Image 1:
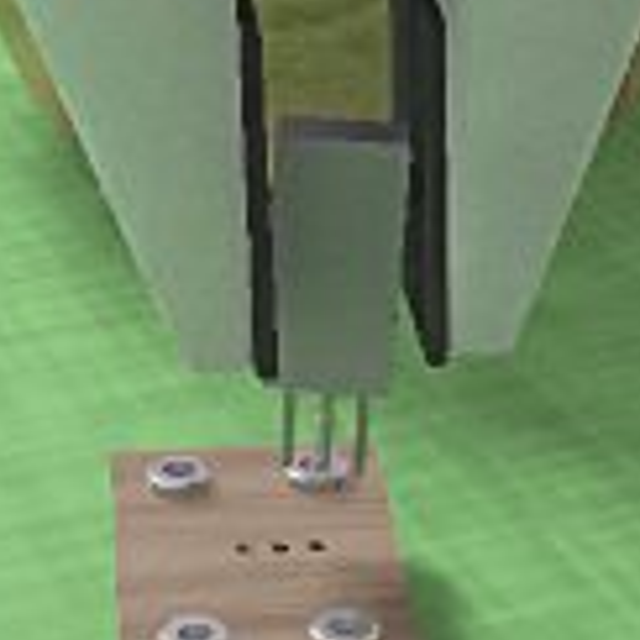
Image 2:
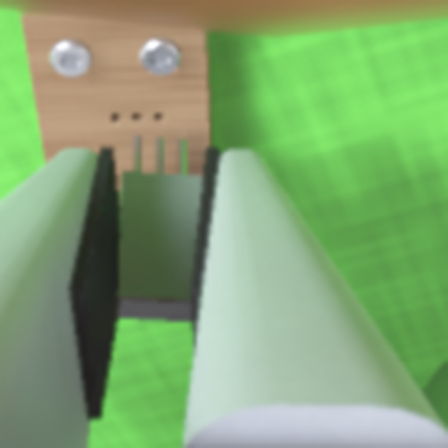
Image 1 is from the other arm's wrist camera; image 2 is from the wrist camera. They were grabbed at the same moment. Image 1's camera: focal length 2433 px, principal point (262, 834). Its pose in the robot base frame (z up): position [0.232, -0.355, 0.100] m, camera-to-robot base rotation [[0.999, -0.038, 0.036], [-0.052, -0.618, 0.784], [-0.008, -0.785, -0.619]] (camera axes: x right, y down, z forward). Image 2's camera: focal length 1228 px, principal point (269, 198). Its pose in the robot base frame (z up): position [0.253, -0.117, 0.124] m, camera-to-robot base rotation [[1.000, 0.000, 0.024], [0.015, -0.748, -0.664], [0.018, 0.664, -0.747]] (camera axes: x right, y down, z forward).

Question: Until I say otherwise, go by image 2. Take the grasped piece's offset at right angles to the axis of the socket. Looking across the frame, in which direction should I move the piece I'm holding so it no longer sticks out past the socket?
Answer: To the left.

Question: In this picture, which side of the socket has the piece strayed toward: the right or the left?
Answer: It has strayed toward the right.

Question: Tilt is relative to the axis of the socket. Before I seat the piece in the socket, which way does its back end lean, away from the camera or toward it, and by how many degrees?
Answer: Away from the camera, by 3 degrees.

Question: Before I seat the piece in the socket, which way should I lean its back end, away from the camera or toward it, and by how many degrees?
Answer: Toward the camera, by 3 degrees.

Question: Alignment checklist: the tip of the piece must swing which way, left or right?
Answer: right

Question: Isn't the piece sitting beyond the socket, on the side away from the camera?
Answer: No

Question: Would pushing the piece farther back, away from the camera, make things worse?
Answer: No

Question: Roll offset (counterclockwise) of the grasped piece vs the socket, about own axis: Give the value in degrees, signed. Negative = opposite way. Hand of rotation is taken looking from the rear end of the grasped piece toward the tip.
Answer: -10

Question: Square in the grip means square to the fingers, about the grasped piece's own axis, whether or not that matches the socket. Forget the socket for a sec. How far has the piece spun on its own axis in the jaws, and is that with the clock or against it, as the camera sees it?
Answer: 10 degrees with the clock

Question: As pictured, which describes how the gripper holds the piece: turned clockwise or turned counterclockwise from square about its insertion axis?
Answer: It's held turned clockwise from square.
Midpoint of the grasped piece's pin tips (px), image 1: (322, 469)
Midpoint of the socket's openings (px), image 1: (280, 547)
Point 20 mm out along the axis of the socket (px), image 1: (280, 286)
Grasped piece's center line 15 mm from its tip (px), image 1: (335, 277)
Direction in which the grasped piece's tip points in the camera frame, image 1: [-0.04, 0.74, 0.67]
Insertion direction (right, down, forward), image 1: [0.01, 0.79, 0.62]
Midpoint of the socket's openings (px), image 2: (137, 118)
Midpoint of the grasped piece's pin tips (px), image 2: (160, 139)
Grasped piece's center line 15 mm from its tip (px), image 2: (160, 235)
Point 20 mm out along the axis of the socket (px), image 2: (125, 233)
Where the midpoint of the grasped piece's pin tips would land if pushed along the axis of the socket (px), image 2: (162, 110)
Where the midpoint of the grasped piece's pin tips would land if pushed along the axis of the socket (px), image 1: (321, 536)
